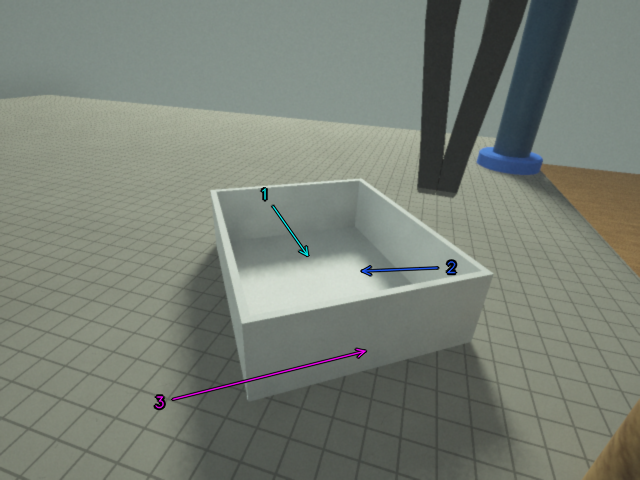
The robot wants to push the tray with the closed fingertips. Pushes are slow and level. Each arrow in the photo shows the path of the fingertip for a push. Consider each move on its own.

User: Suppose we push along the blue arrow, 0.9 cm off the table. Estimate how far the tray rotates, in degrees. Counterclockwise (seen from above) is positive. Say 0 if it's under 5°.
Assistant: 0

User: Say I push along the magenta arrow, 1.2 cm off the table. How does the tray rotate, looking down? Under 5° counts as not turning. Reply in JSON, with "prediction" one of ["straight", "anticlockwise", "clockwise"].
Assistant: {"prediction": "anticlockwise"}
